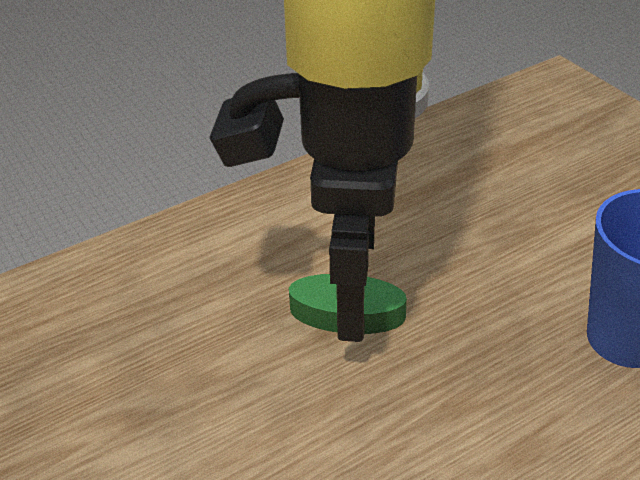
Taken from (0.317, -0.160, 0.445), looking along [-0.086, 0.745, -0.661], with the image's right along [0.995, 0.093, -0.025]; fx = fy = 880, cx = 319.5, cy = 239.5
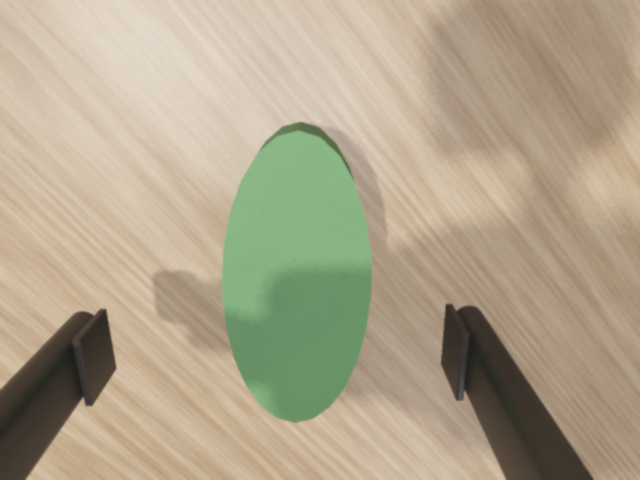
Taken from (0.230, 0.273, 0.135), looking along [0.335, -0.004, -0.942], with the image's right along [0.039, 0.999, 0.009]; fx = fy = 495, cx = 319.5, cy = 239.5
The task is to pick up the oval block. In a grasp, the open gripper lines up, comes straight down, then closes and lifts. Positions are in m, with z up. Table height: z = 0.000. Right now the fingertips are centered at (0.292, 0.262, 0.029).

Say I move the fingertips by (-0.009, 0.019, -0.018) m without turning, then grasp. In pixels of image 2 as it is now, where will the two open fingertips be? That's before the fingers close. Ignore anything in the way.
(201, 271) and (497, 267)

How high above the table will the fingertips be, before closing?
0.011 m

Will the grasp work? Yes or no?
Yes

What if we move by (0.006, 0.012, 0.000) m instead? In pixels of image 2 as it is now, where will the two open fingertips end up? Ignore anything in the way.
(167, 358) and (491, 354)

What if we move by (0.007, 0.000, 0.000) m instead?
(117, 363) and (441, 358)
